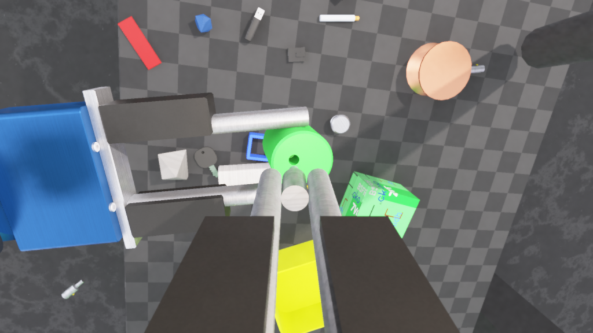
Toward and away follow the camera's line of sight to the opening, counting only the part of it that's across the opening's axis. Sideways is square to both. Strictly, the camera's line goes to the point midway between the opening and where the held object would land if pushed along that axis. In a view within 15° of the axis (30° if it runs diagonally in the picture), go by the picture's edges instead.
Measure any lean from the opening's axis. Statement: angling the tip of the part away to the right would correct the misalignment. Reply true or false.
false

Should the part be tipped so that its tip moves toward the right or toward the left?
Its tip should move toward the left.

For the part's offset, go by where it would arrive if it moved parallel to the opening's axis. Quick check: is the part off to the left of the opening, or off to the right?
It's off to the left.

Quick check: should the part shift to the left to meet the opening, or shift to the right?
It should shift to the right.

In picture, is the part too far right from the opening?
No

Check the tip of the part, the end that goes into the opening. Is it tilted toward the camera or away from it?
Away from it
